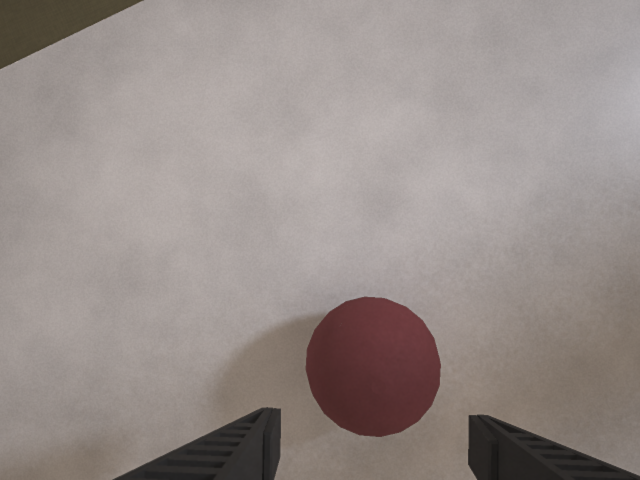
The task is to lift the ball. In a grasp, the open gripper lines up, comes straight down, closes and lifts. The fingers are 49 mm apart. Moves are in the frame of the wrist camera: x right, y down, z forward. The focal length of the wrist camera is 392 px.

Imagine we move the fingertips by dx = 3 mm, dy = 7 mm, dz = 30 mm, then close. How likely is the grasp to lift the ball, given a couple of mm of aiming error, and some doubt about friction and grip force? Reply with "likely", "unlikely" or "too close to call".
too close to call

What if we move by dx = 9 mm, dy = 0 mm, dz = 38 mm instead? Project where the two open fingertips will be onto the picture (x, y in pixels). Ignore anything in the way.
(316, 380) and (453, 385)

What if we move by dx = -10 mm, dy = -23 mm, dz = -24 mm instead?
(222, 378) and (464, 386)
